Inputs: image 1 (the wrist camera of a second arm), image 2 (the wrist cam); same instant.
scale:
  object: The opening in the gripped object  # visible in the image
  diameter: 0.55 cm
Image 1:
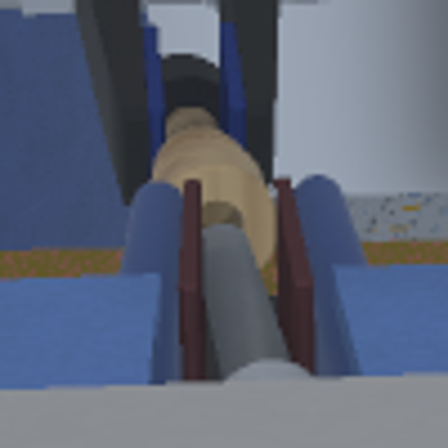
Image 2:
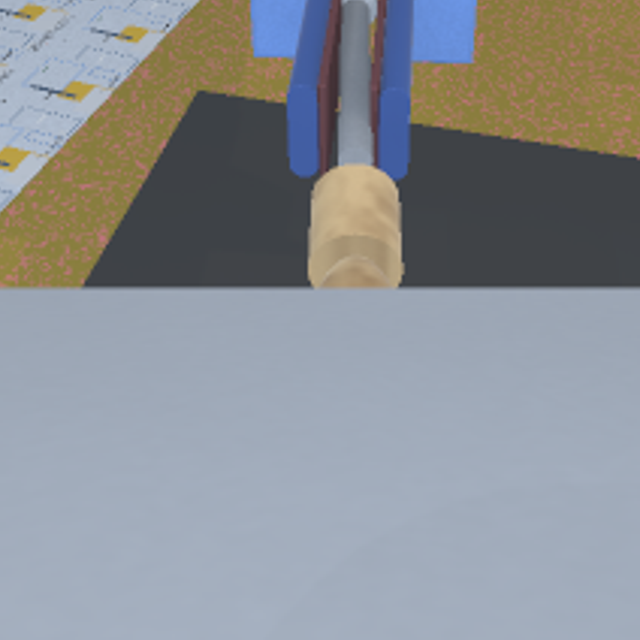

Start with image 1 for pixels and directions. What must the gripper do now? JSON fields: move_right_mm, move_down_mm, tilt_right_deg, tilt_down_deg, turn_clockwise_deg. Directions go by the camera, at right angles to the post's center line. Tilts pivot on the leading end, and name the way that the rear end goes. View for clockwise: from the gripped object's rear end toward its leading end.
{"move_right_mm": 0.0, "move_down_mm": 0.0, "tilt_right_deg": 0, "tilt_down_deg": 0, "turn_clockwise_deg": 0}

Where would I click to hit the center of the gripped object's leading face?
(216, 228)

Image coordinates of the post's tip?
(222, 249)

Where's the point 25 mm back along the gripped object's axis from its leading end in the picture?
(201, 176)

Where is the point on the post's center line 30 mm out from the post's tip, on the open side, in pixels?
(203, 183)

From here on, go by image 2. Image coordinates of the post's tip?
(355, 161)

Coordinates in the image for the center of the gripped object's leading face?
(355, 197)

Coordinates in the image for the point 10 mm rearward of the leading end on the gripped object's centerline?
(355, 244)

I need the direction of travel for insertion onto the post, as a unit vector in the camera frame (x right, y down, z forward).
[0.00, -0.57, 0.82]

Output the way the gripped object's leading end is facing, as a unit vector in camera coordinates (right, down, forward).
[0.00, -0.57, 0.82]

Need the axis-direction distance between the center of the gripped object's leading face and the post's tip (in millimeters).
9 mm

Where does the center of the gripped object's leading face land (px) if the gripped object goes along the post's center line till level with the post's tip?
(355, 161)

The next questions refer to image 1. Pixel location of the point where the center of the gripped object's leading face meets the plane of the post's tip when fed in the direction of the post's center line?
(222, 249)
